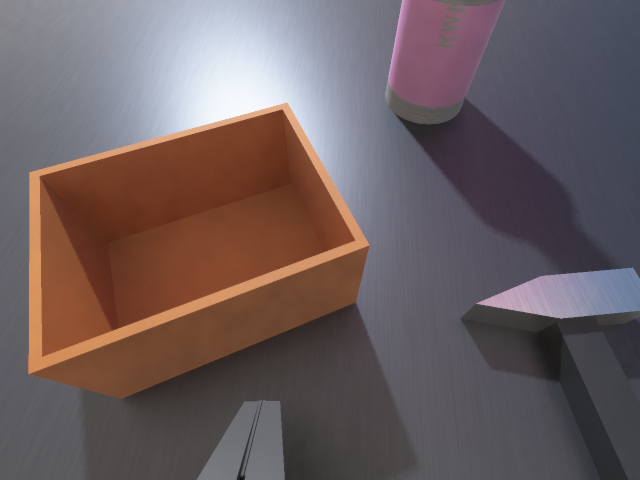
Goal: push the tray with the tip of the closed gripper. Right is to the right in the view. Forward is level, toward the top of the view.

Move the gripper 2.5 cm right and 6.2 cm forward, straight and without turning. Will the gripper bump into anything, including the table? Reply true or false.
true

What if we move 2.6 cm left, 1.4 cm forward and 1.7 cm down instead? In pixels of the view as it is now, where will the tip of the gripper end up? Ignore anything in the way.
(209, 381)

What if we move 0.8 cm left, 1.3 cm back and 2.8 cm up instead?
(215, 454)

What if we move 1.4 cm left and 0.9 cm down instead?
(229, 415)

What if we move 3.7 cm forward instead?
(270, 314)

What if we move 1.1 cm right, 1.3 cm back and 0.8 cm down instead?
(294, 454)

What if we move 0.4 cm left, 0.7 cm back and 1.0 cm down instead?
(253, 437)

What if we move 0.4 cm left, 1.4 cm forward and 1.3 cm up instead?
(249, 365)
